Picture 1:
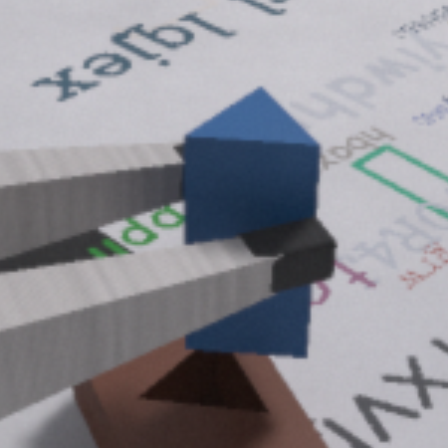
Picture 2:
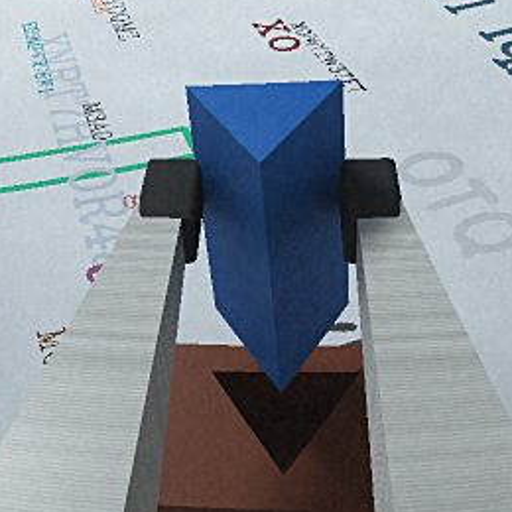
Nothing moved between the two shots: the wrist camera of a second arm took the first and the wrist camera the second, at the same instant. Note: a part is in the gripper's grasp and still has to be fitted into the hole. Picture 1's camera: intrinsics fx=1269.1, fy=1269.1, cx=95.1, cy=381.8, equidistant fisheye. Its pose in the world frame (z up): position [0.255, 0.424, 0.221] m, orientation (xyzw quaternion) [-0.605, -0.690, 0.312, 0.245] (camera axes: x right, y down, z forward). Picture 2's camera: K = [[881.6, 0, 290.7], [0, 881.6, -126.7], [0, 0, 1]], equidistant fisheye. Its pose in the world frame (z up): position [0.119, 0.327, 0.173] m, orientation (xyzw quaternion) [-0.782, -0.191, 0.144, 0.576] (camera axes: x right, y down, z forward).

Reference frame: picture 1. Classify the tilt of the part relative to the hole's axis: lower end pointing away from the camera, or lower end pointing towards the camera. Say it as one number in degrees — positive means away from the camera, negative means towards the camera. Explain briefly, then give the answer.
If it were straight, the part would be seen about 49° from end-on
It's seen about 52° from end-on
Its back end leans 52 - 49 = 3° away from the camera, so its lower end points towards the camera
Answer: -3

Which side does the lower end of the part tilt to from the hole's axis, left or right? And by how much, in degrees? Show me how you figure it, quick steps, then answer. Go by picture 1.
Lower end at (249, 331)
30 mm back along its center line: (253, 202)
If it were straight, that would be at (255, 206)
The difference has a component of 2.7 px left
At about 5.53 px/mm, that's 2.7 / 5.53 = 0.5 mm
Its back end leans asin(0.5 / 30) = 1° that way, so its lower end points right
Answer: right, 1°

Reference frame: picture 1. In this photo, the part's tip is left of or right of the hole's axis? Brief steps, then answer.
Lower end at (249, 331), hole at (208, 379)
Gap along the axis ≈ 9.3 mm
Pushed straight in, it lands at (247, 366)
Its miss has a component of 38.4 px right
Scale that way ≈ 5.02 px/mm
Offset = 38.4 / 5.02 = 7.6 mm
Answer: right

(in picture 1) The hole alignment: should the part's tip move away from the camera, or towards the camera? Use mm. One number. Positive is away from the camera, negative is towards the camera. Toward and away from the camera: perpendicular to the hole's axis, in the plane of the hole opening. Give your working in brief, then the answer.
Picture 1: lower end at (249, 331), hole at (208, 379)
Picture 2: lower end at (281, 333), hole at (285, 404)
Let g be the gap along the axis, d the offset away from picture 1's camera, and s the offset to the right in picture 1
s ≈ 7.6 mm
In picture 1 it looks 9.5 mm out along the axis: 0.73 g + 0.68 d - 0.01 s = 9.5
In picture 2 it looks -0.4 mm across the axis (right is positive): -0.9 d + 0.44 s = -0.4
Solving: g = 9.2 mm, d = 4.2 mm
Answer: -4.2

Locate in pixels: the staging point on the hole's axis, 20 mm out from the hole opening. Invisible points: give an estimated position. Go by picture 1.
(210, 301)

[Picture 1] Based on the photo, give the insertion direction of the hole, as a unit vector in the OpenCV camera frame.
[0.04, 0.73, 0.69]

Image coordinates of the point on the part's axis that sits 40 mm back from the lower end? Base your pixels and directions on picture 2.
(265, 146)

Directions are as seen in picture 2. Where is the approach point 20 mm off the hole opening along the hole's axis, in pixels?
(283, 327)

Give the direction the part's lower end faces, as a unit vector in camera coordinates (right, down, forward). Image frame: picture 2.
[0.05, 0.95, 0.29]

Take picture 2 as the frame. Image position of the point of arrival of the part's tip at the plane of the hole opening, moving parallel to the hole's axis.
(282, 367)

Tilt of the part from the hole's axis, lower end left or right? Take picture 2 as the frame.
right

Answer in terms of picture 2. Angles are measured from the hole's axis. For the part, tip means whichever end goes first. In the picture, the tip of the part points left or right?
right
